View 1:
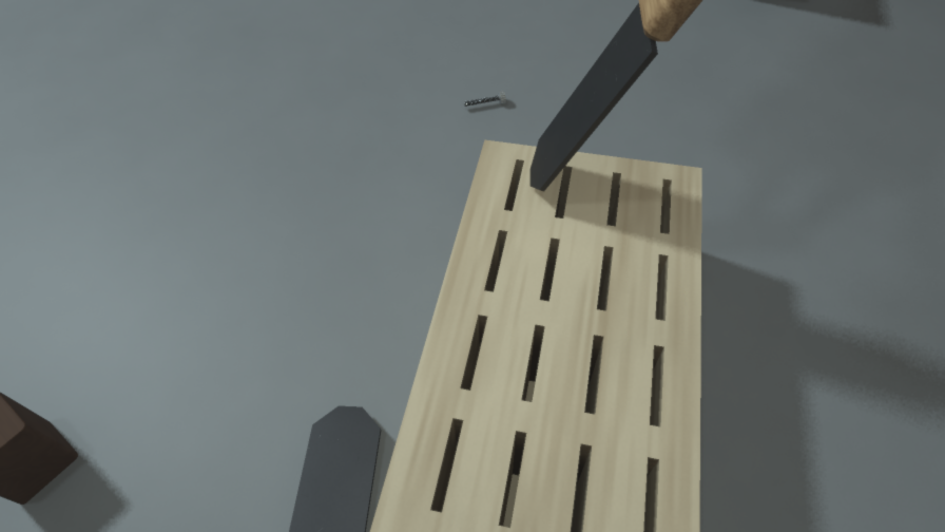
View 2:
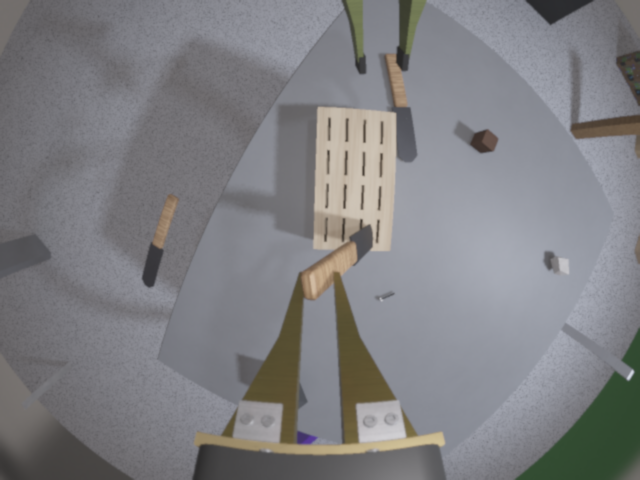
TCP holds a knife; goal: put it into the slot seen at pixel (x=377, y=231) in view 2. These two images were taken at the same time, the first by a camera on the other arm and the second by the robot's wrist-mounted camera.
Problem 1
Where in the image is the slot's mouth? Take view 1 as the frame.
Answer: (514, 184)

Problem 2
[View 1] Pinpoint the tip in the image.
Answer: (531, 177)

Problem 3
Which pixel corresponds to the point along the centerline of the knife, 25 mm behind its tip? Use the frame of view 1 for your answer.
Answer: (564, 135)

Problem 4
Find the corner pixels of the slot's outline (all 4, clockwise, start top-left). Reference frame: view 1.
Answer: (516, 159), (524, 160), (512, 211), (503, 210)

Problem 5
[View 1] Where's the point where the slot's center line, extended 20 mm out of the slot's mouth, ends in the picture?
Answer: (515, 146)

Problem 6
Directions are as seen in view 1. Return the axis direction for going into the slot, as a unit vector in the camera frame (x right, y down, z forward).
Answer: [0.03, 0.57, 0.82]

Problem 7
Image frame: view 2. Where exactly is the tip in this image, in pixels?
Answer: (372, 234)

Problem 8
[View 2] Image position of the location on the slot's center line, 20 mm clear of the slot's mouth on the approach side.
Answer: (381, 234)

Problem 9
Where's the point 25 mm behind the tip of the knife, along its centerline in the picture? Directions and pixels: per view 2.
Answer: (366, 239)

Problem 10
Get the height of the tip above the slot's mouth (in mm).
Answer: 1.8 mm

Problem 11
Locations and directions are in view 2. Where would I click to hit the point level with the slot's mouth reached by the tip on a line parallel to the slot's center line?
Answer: (372, 234)

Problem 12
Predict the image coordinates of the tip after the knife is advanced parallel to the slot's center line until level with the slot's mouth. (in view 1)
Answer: (531, 180)

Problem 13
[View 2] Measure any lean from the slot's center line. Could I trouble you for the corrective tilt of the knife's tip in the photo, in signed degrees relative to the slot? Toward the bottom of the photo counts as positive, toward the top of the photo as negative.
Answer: +2°

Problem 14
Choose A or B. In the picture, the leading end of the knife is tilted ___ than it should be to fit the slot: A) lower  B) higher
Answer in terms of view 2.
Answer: B

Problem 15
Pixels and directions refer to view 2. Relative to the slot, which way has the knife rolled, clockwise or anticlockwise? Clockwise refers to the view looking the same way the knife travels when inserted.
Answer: Anticlockwise

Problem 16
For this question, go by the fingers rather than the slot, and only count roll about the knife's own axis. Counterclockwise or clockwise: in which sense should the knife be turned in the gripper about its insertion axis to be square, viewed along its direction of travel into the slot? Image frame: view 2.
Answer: Clockwise

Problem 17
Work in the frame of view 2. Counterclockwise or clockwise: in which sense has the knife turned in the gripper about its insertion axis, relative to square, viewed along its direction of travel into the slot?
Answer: Counterclockwise

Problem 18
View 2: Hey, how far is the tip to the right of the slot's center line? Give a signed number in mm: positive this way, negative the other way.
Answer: -6.1

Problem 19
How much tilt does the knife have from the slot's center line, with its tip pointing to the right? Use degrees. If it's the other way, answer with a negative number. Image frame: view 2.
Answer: +25

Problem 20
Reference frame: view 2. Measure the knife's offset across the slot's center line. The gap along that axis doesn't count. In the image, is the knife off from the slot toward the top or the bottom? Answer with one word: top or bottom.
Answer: bottom
